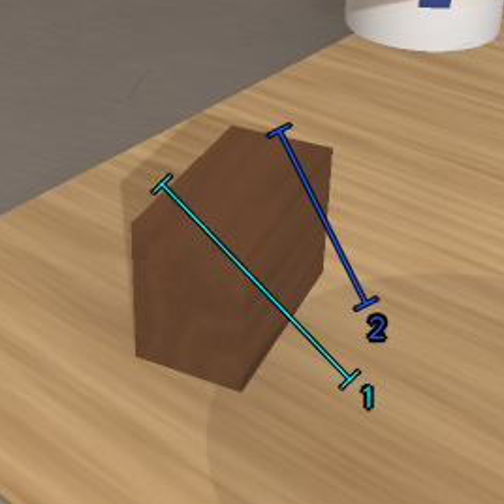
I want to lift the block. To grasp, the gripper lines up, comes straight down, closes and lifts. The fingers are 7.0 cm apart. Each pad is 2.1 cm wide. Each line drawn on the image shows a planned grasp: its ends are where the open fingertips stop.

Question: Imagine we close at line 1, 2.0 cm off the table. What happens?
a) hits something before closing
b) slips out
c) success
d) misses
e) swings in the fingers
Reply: c
